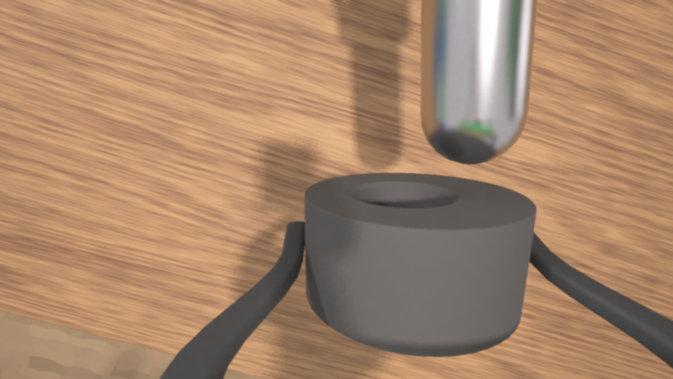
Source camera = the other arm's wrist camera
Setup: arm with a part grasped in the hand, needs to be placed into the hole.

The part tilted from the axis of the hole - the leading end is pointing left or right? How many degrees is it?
3° right

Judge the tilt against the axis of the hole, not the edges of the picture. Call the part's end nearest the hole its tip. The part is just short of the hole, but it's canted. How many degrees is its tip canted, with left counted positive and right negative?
-3°

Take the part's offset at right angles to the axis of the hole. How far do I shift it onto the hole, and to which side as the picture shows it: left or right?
20.6 mm to the left

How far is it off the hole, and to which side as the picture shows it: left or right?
20.6 mm to the right

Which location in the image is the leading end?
(469, 162)

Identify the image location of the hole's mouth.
(402, 192)

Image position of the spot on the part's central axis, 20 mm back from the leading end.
(472, 99)

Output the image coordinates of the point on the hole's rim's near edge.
(396, 205)

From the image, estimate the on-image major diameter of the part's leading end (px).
20

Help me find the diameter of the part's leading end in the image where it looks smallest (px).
3

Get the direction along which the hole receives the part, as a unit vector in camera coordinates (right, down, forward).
[-0.01, 0.97, 0.23]

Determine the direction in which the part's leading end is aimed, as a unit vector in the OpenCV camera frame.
[0.05, 0.97, 0.24]

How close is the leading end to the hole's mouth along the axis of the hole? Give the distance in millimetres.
10.2 mm

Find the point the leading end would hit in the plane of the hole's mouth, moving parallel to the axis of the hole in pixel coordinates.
(466, 193)

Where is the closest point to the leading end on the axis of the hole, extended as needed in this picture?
(403, 162)

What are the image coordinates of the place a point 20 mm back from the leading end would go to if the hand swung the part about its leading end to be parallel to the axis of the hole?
(475, 99)
